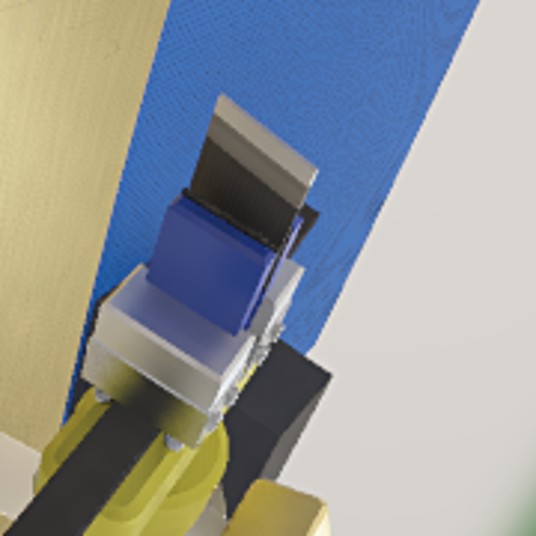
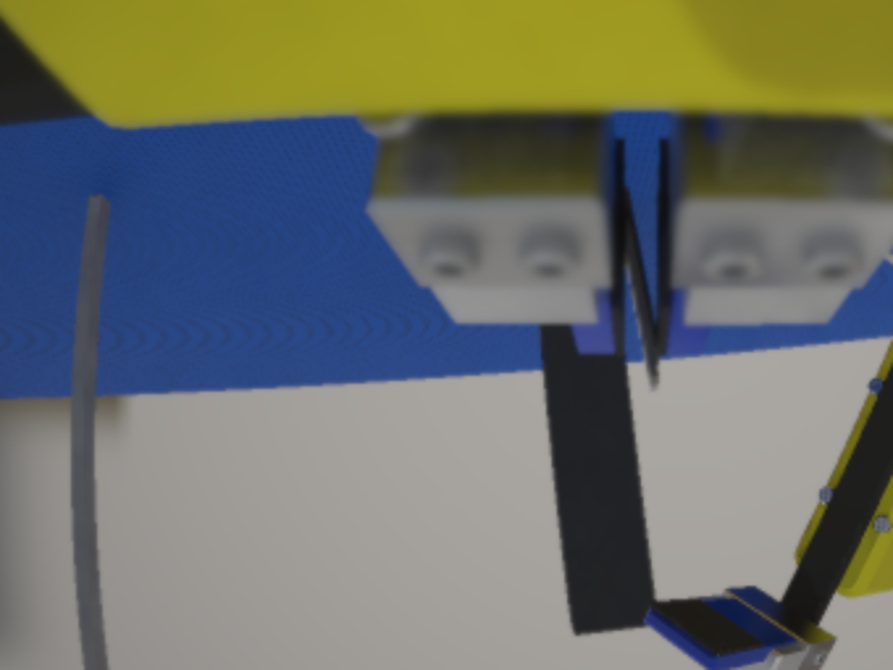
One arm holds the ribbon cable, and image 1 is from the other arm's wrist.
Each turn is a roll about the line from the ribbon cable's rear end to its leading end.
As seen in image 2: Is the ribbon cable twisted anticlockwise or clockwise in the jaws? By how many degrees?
11° anticlockwise
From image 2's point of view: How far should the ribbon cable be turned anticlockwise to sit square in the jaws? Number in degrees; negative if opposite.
-11
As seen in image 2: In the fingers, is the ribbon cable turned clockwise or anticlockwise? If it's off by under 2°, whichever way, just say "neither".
anticlockwise
